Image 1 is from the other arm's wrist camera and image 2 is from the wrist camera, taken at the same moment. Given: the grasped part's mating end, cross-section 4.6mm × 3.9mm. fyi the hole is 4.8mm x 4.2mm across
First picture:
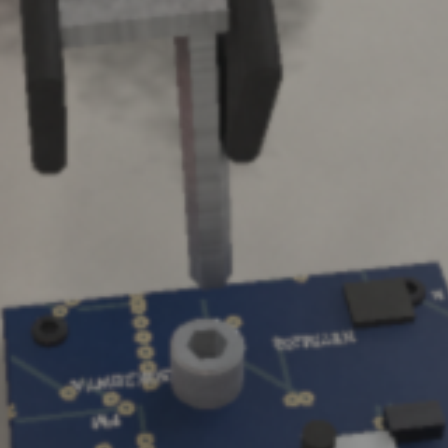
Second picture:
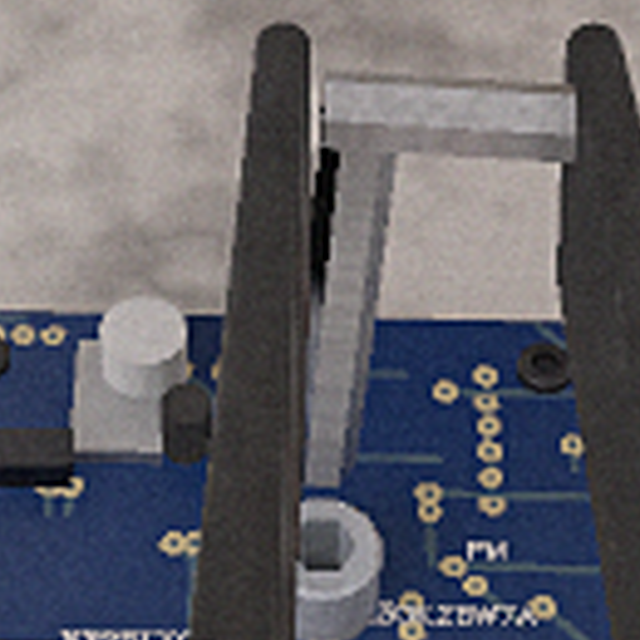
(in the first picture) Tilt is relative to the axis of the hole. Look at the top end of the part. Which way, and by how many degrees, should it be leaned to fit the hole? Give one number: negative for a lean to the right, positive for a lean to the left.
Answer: -2°
